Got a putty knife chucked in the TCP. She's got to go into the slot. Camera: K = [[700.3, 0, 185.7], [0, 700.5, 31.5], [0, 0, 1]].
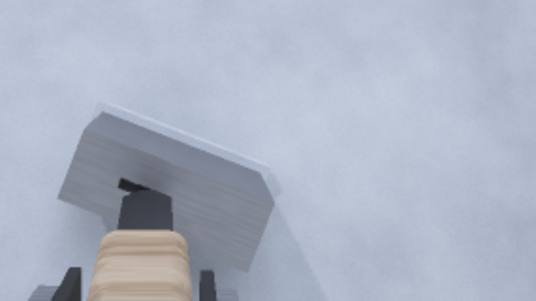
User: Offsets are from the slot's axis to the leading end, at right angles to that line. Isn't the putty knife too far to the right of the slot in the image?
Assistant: Yes
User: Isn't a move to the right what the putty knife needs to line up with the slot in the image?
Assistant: No
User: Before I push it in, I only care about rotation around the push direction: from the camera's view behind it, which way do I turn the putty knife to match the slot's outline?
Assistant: Clockwise
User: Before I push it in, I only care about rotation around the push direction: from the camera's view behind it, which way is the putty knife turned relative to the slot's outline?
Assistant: Counterclockwise
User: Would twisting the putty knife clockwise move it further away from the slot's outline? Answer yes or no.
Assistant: No
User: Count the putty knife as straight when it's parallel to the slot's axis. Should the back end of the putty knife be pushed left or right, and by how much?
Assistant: Left, 2°
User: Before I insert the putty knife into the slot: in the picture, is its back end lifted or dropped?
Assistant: Dropped
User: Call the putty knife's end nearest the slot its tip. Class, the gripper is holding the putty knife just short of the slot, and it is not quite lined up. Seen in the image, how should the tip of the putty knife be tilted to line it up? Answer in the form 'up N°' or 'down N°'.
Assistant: down 4°
